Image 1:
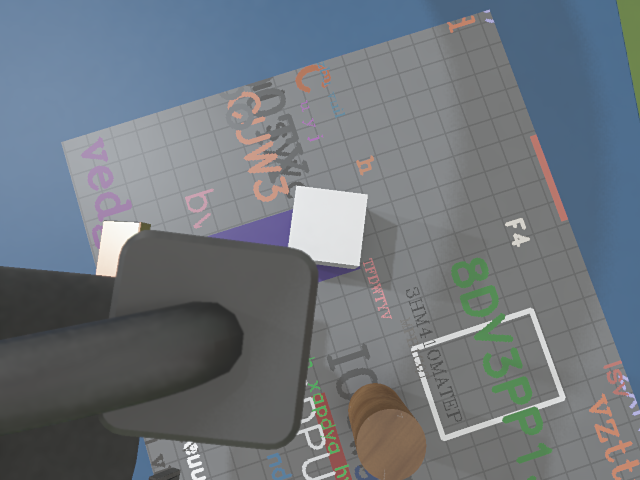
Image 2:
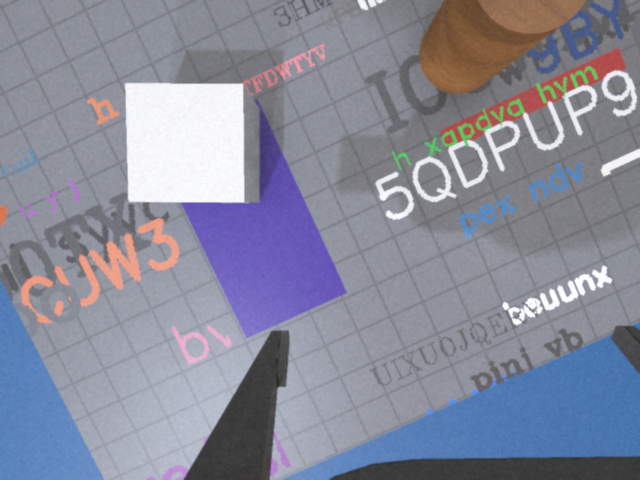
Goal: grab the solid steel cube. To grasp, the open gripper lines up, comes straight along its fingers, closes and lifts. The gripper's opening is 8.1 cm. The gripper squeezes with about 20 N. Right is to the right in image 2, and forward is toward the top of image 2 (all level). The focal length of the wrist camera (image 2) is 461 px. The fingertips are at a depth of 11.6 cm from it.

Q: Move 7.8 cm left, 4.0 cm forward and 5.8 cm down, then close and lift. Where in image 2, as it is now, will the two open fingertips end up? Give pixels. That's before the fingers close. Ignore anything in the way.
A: (91, 185) and (308, 181)

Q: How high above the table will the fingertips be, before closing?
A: 2.2 cm

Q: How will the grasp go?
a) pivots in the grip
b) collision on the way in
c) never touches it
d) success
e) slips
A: d

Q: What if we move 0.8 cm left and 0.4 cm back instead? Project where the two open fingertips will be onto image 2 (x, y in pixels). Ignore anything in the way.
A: (259, 352) and (580, 348)

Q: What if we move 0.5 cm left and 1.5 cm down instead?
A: (275, 320) and (561, 316)

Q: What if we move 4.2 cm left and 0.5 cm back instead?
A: (125, 356) and (445, 351)

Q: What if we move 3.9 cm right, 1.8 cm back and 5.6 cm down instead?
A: (403, 340) and (620, 337)
